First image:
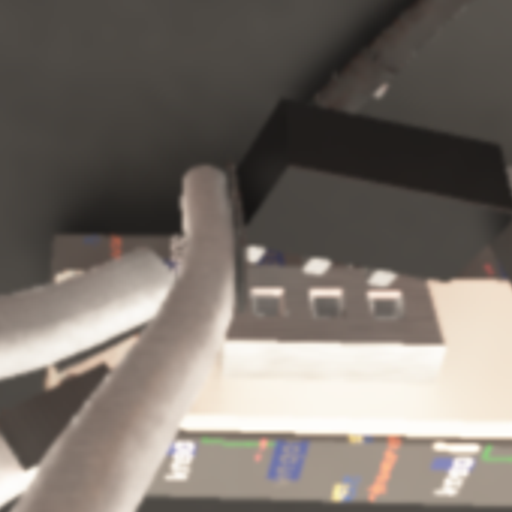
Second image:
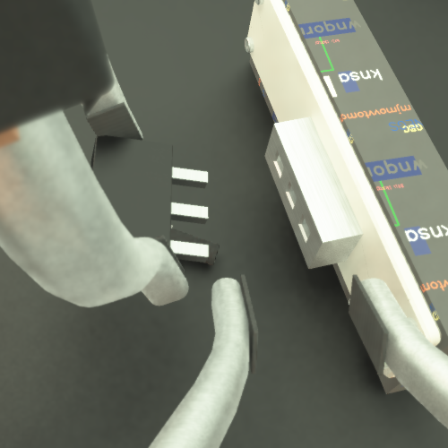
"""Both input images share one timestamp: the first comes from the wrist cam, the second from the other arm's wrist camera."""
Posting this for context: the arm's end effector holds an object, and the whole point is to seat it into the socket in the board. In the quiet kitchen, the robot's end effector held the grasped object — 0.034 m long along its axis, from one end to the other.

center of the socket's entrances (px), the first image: (328, 303)
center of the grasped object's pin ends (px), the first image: (310, 263)
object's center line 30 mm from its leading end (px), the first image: (387, 168)
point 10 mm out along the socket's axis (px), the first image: (334, 271)
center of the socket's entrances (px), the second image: (291, 195)
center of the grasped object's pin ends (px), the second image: (206, 215)
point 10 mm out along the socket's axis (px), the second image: (260, 201)
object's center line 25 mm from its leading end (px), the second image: (119, 204)
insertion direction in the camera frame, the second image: [0.98, -0.19, 0.10]
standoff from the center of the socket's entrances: 31.8 mm
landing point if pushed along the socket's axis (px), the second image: (312, 194)
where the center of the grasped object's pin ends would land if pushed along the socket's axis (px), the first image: (292, 372)

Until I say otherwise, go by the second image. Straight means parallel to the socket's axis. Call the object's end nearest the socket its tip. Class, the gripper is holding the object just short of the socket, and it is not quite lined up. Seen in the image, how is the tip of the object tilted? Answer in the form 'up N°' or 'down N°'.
down 18°

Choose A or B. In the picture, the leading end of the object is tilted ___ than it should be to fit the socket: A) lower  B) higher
A

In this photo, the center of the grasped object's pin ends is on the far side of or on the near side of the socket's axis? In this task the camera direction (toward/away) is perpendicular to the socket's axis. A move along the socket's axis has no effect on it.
near side

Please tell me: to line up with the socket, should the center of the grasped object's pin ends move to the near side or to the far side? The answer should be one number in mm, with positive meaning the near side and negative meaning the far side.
-18.7

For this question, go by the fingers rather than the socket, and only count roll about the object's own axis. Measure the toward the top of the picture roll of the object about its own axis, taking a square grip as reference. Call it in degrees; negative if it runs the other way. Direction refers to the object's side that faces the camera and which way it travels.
-2

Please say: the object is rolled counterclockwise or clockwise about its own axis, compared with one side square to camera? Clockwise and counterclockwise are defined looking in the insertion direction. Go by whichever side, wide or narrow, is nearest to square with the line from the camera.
counterclockwise
